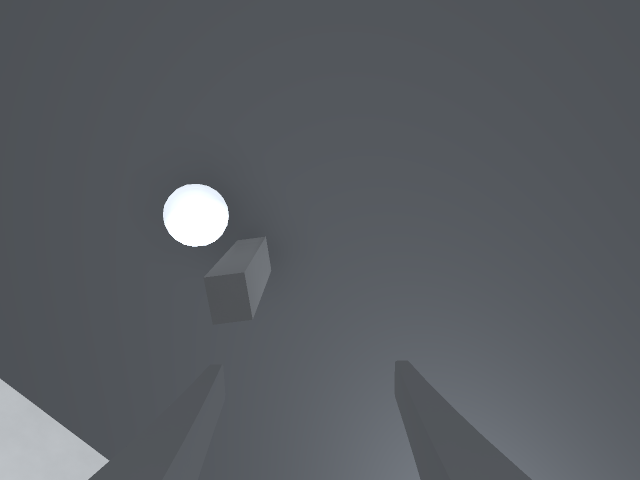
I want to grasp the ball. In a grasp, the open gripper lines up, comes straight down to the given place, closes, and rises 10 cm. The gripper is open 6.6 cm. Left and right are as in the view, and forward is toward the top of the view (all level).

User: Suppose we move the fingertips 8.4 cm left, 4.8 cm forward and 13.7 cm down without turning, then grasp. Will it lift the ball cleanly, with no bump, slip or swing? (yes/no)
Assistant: yes
